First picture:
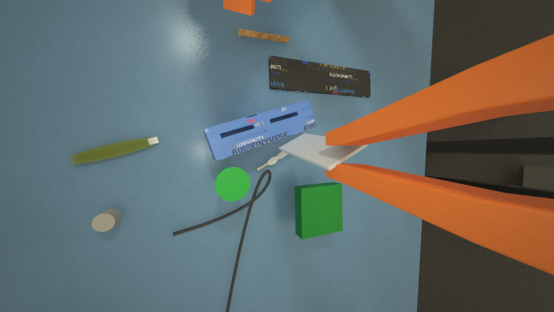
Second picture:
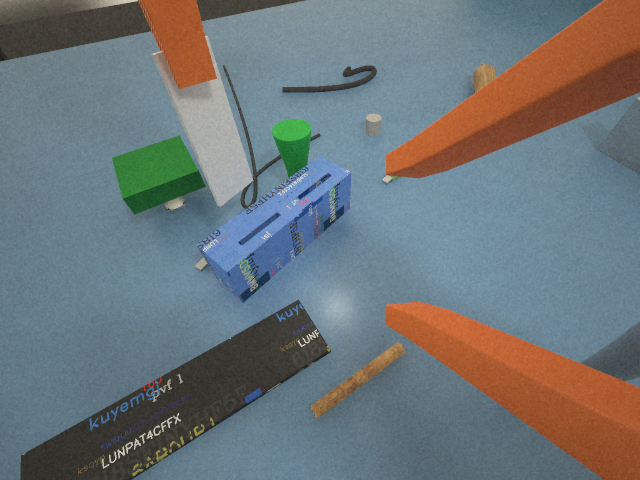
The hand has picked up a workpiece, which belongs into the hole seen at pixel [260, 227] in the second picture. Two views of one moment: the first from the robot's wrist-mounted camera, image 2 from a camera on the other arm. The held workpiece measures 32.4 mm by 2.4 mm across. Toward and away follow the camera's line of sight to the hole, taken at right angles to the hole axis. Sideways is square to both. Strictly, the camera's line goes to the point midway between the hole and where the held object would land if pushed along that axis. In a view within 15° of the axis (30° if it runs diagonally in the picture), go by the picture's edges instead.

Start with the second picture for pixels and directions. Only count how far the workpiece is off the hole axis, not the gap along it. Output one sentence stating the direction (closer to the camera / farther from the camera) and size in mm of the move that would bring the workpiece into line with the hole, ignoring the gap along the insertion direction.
Move it 25.8 mm closer to the camera.
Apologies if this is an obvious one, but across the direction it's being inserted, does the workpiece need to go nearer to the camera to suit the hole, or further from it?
nearer
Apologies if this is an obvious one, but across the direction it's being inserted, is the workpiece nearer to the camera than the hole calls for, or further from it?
further
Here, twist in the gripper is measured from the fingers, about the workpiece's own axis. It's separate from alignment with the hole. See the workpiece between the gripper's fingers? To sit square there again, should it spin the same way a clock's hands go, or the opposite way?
It should spin the same way as a clock's hands, by 29°.
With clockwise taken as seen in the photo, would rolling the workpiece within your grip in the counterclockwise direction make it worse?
Yes
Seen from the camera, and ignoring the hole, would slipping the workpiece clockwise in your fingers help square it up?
Yes
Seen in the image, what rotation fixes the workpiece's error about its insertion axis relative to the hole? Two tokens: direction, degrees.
clockwise 10
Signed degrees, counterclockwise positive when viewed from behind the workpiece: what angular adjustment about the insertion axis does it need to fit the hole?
-10
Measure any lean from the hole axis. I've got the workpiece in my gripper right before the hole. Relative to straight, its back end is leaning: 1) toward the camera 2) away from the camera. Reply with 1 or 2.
2
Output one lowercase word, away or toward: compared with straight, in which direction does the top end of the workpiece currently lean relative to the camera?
away
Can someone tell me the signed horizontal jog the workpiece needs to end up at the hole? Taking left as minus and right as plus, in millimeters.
+7.5 mm
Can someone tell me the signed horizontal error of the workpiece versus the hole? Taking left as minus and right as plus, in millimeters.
-7.5 mm
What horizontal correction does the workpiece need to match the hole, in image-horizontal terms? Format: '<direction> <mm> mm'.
right 7.5 mm
